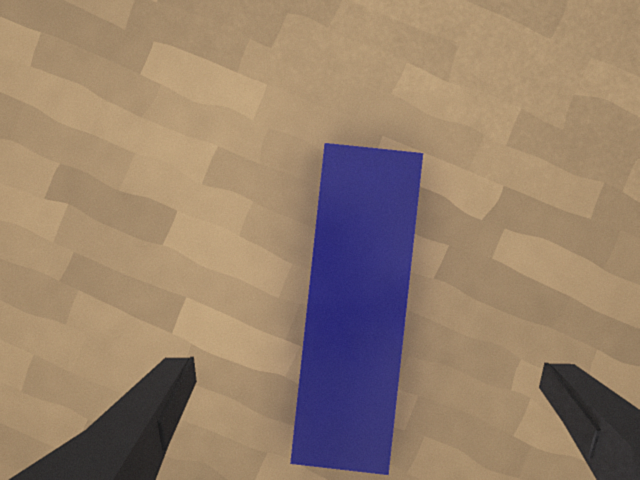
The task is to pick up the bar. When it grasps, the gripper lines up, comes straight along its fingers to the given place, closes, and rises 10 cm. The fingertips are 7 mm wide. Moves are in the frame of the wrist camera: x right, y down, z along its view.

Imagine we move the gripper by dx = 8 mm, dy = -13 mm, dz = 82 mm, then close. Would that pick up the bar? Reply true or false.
true

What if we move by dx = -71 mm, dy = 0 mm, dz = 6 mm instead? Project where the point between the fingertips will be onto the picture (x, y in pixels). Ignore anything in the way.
(81, 364)
